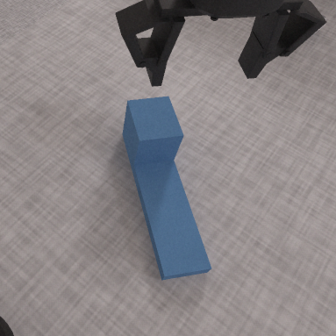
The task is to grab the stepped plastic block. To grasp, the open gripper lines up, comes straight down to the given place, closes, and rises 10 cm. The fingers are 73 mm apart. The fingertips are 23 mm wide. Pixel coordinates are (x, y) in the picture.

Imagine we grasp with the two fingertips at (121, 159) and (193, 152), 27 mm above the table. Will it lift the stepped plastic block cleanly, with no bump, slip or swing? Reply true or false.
true
